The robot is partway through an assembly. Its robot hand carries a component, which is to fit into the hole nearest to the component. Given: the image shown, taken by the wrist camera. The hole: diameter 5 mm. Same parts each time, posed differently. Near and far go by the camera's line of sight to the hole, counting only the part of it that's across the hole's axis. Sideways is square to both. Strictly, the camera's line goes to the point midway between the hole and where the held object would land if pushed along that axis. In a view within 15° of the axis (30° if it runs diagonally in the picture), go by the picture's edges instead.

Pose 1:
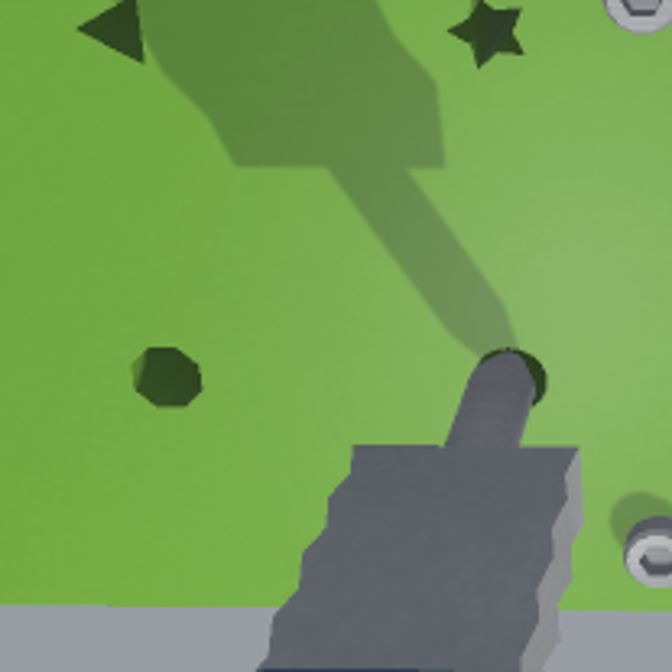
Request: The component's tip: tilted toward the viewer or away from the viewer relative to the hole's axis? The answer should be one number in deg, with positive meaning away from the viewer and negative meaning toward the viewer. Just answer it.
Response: -2
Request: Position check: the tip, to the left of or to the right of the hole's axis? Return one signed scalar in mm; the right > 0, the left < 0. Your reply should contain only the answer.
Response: -0.4
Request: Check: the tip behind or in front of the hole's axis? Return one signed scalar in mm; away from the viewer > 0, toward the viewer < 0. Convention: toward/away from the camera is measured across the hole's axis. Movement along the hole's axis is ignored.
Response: -1.2
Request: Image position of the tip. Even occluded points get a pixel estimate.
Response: [508, 365]

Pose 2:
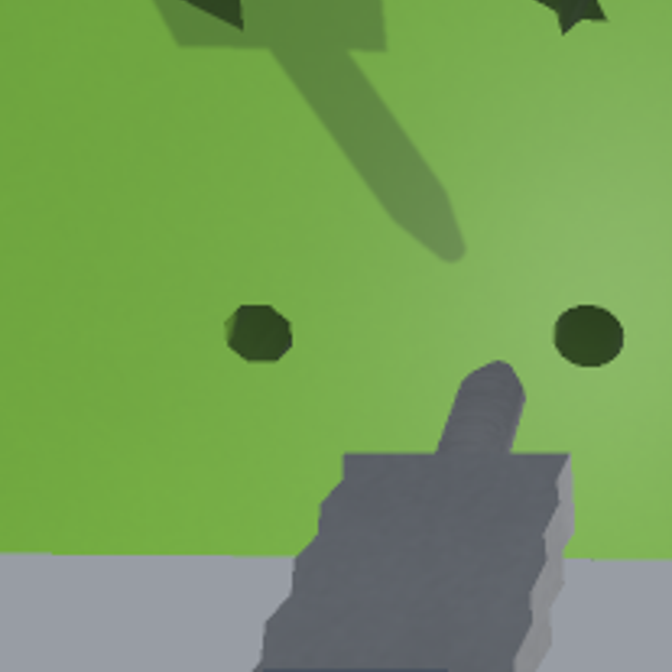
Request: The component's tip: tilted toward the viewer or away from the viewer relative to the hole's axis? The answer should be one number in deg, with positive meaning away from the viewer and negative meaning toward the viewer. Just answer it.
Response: -1
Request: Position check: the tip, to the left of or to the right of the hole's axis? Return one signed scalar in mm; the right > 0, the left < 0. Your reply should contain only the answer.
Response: -5.0
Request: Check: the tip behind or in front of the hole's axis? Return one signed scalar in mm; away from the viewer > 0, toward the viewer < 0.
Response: 1.6
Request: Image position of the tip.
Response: [498, 374]

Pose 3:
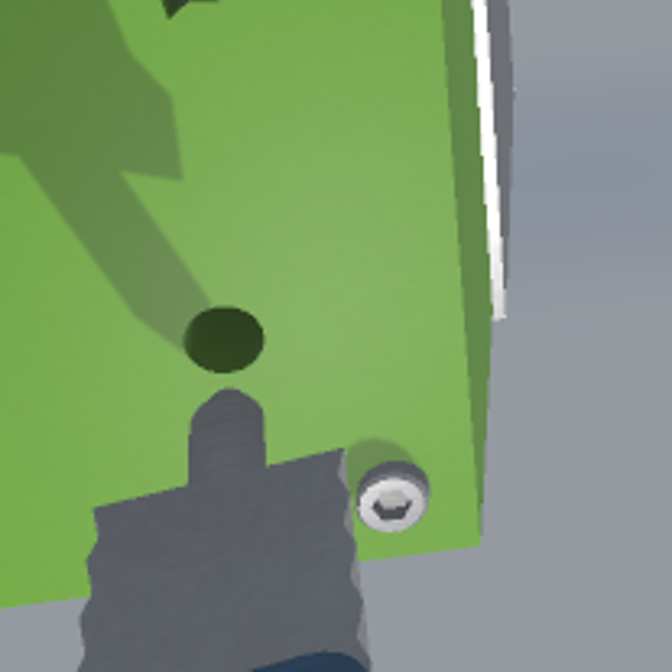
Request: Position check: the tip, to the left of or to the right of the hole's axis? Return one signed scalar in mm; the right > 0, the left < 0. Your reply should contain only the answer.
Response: 1.5
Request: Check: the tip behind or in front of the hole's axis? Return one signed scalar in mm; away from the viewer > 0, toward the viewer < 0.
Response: 3.0
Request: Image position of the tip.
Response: [227, 402]
